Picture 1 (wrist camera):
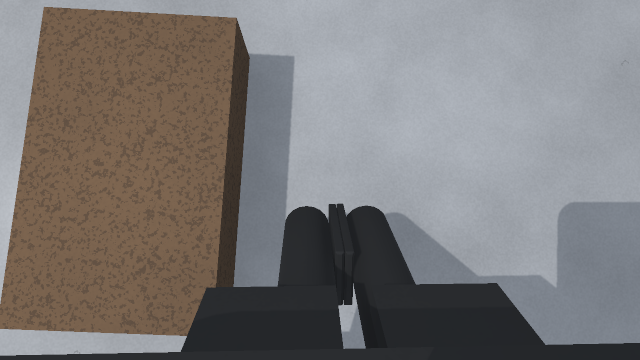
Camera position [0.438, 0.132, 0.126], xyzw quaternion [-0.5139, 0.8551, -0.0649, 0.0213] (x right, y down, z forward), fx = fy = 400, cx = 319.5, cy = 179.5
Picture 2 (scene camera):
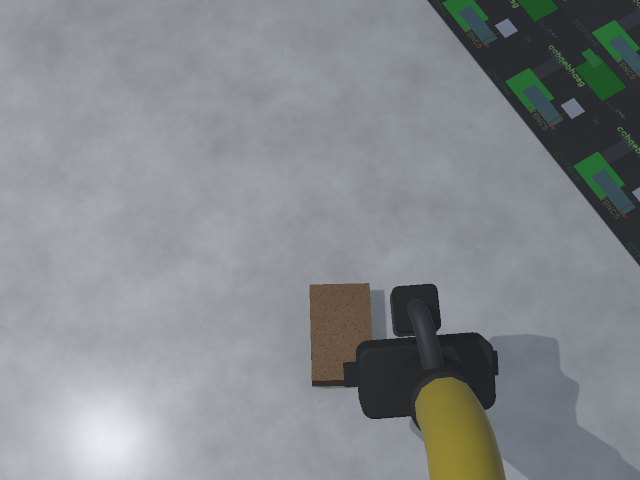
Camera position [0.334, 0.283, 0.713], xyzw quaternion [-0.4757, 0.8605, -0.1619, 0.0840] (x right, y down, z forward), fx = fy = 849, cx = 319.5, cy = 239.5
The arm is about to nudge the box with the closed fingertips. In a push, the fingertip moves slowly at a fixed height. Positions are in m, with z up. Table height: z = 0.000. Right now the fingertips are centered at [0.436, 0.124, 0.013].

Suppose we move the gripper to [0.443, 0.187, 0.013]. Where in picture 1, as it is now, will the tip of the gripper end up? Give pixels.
[119, 313]

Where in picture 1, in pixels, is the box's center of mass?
[143, 171]

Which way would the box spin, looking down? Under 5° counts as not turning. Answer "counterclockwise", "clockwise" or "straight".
clockwise

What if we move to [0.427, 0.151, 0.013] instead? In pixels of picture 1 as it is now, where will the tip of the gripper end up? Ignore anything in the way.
[266, 299]

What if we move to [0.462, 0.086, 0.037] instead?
[432, 53]

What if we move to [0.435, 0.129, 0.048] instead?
[329, 240]

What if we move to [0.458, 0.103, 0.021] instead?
[366, 117]
